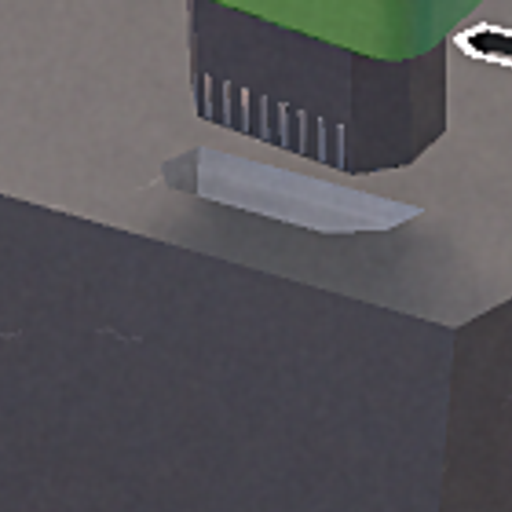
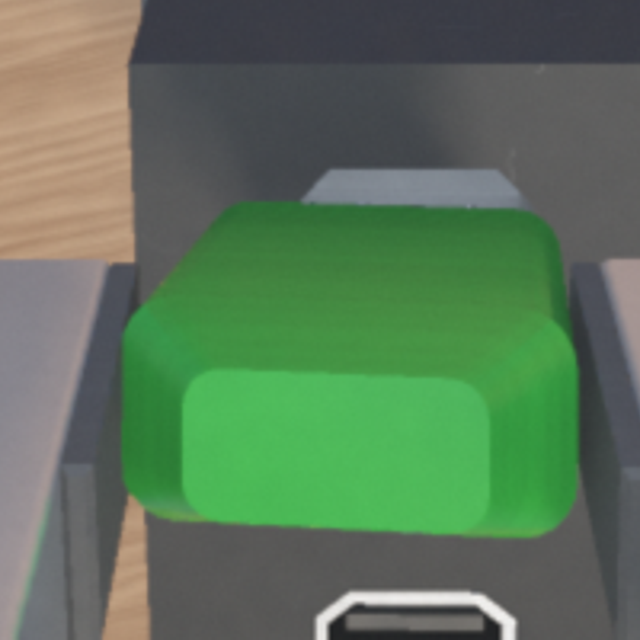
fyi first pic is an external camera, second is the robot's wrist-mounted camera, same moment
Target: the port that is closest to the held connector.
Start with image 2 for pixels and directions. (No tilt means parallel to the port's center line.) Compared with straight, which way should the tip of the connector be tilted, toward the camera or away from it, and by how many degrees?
Toward the camera, 17°
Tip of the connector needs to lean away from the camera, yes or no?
No
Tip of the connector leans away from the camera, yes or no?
Yes
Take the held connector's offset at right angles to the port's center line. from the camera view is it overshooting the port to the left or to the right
to the left
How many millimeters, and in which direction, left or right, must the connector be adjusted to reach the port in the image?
1.7 mm, right
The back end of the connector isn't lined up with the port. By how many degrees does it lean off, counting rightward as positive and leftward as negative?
-4°
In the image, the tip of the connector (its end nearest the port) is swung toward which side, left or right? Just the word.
right
